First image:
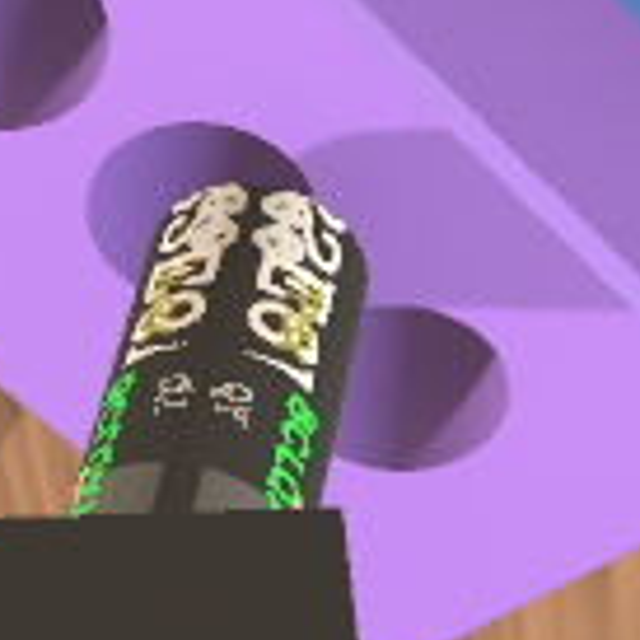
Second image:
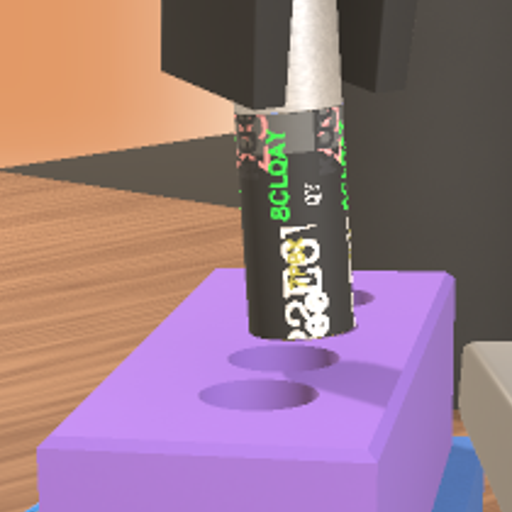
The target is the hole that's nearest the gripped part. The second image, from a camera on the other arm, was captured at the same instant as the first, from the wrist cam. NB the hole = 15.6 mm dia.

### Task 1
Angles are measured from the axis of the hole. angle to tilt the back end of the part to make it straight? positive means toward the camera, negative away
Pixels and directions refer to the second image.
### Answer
+2.1°

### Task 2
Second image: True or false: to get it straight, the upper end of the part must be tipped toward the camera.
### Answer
True

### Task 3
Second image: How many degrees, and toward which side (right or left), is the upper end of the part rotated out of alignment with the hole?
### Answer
3.2° to the left

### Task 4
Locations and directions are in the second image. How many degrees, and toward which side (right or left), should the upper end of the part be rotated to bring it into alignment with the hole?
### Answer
3.2° to the right

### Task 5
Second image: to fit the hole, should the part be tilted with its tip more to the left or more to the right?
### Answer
left

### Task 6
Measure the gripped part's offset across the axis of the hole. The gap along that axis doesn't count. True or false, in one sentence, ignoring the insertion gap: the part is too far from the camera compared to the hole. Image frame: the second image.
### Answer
False, it is not too far from the camera.

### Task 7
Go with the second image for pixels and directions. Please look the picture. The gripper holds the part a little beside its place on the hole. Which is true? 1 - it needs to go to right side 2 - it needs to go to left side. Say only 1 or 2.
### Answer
2

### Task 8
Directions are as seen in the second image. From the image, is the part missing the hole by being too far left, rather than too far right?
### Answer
No
